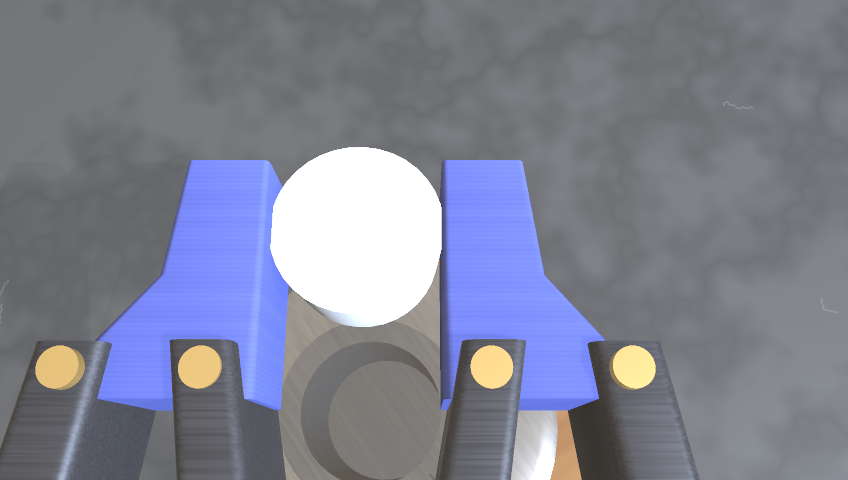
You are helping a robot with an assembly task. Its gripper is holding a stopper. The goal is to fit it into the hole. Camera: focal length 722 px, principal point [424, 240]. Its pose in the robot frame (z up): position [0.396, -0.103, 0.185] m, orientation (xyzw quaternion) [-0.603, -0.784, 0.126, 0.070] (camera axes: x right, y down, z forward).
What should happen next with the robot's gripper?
Swing the stopper's tail end 2° left, pivoting on its leading end. Move the stopper 20.4 mm down in the image. Then slide it straight in.
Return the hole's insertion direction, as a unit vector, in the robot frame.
[0.00, 0.00, -1.00]
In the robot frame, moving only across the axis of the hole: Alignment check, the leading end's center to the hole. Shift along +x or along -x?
+x
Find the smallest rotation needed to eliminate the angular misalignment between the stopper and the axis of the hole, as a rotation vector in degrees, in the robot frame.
[2, 2, 0]
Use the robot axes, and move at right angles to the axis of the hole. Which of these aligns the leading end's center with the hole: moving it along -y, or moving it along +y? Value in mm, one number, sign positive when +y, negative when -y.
5.7
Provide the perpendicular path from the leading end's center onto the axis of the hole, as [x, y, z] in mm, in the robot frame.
[19.6, 5.7, 0.0]
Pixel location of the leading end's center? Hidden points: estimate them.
[370, 276]
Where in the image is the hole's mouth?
[370, 411]
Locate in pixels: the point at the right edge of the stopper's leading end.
[420, 276]
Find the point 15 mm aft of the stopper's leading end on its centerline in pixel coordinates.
[362, 248]
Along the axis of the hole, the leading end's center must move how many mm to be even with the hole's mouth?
Hard to tell when looking along the axis: about 0 to 3 mm. A side view would settle it.
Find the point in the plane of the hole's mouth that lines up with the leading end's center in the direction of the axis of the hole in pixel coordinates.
[370, 277]
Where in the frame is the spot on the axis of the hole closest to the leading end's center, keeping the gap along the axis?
[370, 411]
